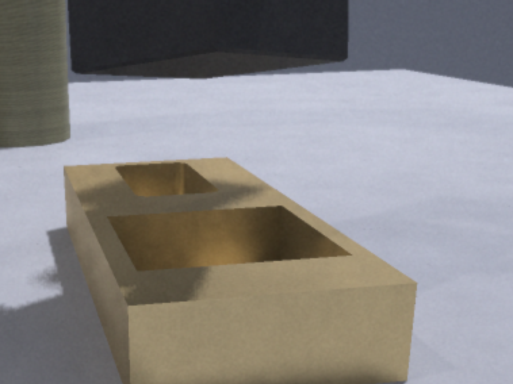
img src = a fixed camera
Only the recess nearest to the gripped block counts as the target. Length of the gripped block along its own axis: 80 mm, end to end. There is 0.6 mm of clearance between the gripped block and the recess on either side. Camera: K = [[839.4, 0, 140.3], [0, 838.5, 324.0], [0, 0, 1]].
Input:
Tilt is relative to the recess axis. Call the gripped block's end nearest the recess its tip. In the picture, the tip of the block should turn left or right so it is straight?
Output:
left

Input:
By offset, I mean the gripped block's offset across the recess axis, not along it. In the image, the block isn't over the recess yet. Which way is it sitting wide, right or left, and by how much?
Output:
Left, 3 mm

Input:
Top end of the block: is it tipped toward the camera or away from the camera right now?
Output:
away

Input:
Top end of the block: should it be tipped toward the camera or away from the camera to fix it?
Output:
toward

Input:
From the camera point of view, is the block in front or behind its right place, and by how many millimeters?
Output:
Behind, 17 mm
